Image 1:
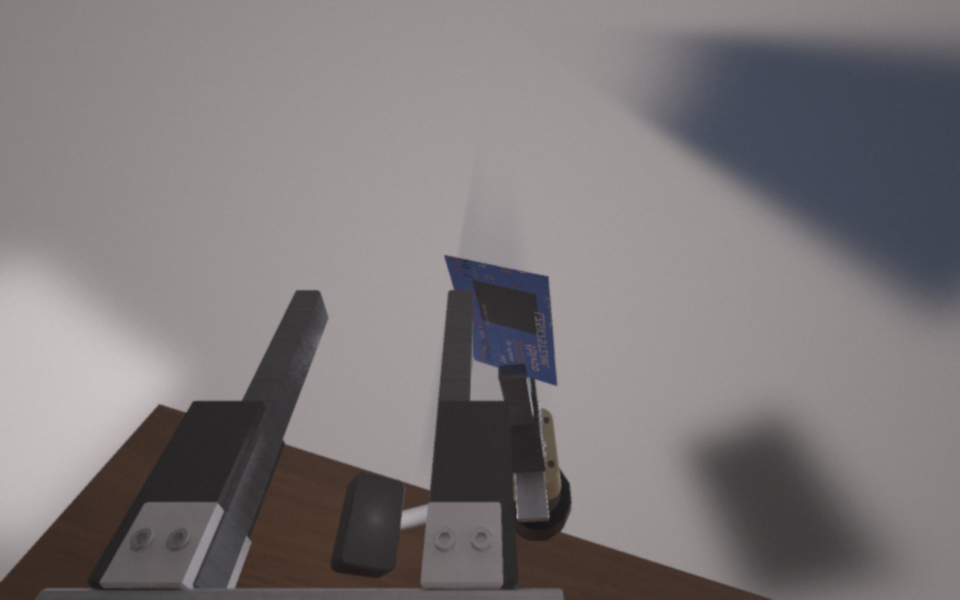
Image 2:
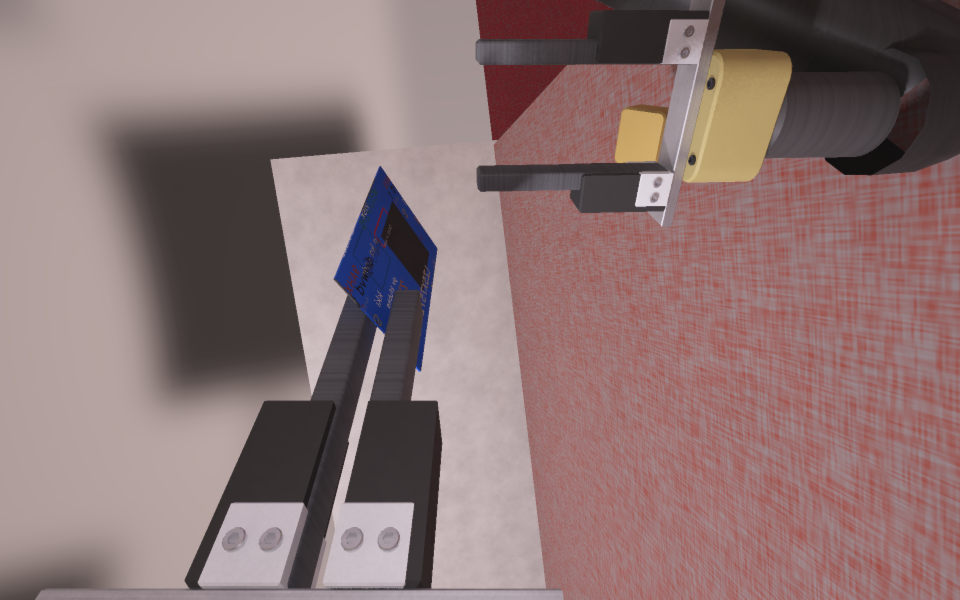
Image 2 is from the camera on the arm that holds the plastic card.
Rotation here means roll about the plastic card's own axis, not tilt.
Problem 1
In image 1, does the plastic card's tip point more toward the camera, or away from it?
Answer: Toward

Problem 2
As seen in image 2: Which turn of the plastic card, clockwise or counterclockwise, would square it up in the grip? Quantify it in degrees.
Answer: 26 deg clockwise

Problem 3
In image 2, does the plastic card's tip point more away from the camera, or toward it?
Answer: Away

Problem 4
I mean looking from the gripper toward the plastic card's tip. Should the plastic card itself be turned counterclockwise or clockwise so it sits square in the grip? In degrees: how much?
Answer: 26 deg clockwise

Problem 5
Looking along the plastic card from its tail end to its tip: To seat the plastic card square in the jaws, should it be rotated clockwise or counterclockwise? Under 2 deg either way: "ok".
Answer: Clockwise
